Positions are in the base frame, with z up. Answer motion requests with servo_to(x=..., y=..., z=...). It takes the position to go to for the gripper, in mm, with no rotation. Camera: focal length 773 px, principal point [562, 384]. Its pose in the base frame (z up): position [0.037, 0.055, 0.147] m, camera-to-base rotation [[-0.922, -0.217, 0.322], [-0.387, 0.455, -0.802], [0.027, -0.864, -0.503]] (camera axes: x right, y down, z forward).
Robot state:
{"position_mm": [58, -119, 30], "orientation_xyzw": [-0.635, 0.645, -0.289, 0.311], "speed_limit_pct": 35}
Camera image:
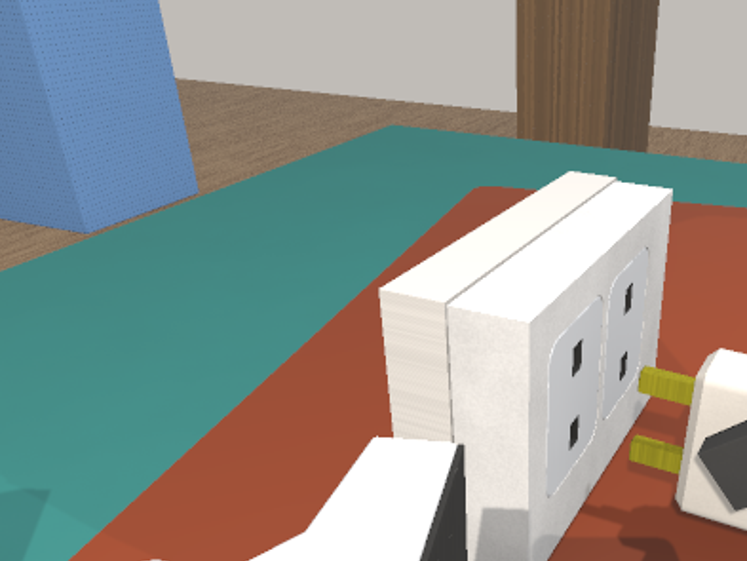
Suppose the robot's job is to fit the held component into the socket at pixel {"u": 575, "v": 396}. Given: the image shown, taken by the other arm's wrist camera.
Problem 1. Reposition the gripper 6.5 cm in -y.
servo_to(x=58, y=-184, z=30)
